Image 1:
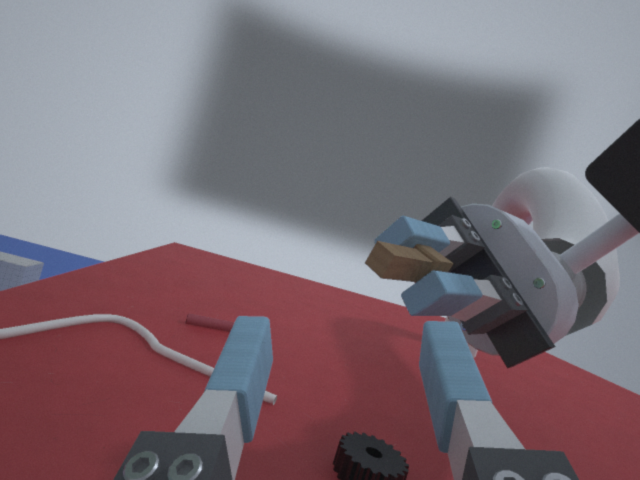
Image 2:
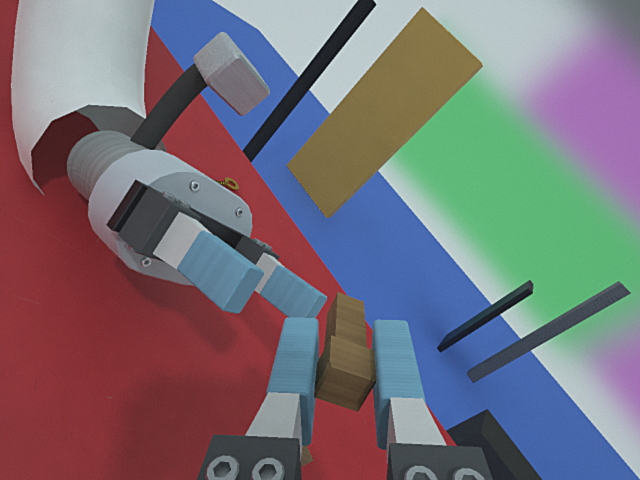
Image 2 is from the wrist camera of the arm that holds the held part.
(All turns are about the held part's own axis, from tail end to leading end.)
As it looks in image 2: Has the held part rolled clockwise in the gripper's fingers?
Yes

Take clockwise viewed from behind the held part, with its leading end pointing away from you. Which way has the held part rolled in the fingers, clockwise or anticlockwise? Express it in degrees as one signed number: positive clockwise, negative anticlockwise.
22

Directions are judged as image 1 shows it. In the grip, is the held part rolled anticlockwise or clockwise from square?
Anticlockwise

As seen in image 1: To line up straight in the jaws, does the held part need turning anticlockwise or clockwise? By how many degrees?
22° clockwise
